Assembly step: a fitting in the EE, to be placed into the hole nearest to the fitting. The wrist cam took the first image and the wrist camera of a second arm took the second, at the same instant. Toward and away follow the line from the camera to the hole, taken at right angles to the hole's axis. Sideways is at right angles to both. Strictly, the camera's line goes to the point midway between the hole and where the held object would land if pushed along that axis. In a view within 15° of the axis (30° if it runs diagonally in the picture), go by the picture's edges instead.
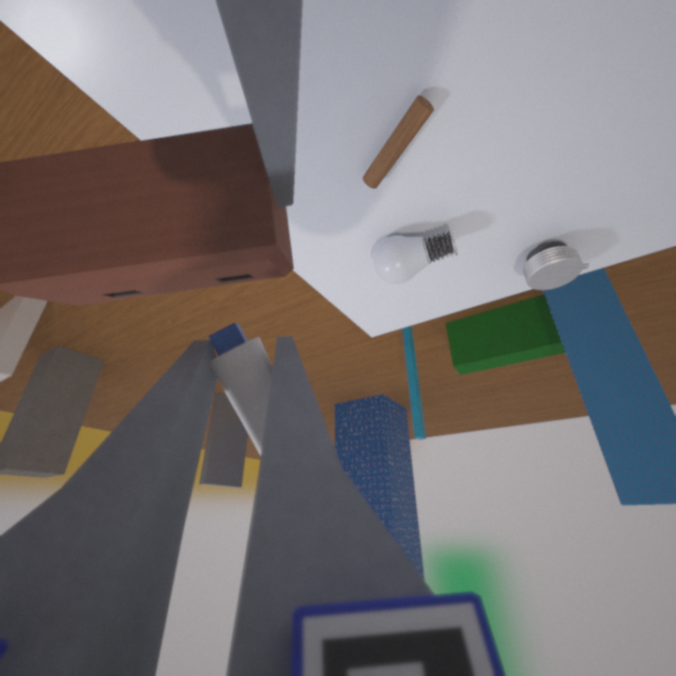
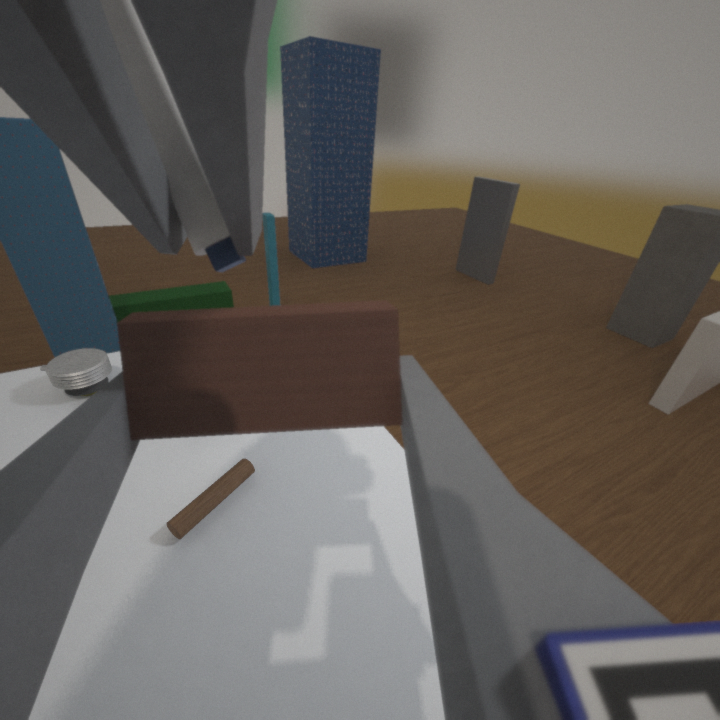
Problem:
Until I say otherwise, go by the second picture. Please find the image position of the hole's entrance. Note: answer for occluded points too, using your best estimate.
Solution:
[205, 311]

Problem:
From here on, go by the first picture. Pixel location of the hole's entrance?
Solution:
[235, 278]

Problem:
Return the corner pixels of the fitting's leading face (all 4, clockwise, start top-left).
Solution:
[207, 335], [235, 321], [239, 323], [213, 337]

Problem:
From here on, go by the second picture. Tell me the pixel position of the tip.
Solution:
[231, 266]

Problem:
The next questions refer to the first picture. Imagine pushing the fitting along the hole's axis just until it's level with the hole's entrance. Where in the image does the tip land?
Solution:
[218, 285]

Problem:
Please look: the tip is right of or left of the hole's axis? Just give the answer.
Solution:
left

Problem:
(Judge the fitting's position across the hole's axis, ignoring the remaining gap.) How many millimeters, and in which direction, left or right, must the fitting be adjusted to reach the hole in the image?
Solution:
3.6 mm, right

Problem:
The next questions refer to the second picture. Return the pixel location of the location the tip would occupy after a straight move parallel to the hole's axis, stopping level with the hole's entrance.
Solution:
[234, 311]

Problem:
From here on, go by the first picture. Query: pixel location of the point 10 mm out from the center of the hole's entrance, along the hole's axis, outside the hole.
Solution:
[240, 325]

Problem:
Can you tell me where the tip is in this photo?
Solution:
[223, 329]

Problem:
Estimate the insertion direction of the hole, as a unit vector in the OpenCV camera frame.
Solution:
[-0.13, -0.99, 0.03]

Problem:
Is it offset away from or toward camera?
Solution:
Away

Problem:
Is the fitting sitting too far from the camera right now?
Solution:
Yes

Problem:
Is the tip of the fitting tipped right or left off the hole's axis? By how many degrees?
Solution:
left, 19 degrees

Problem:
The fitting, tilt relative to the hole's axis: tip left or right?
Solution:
left

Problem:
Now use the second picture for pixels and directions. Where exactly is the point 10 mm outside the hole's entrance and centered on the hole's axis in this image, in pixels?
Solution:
[201, 264]

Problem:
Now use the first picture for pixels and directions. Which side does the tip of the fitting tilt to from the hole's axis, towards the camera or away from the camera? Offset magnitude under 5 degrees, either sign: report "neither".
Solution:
away

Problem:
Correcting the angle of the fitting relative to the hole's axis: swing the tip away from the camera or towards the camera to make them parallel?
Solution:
towards

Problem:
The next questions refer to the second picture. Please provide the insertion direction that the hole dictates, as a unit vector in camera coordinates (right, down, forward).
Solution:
[0.05, 0.99, 0.10]

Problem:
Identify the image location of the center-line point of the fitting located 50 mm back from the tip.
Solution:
[122, 39]

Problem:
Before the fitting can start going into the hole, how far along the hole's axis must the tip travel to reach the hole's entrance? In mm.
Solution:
10.0 mm

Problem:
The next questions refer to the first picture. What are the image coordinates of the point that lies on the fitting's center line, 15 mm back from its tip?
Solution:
[254, 389]

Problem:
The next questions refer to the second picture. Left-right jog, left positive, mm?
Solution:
6.1 mm
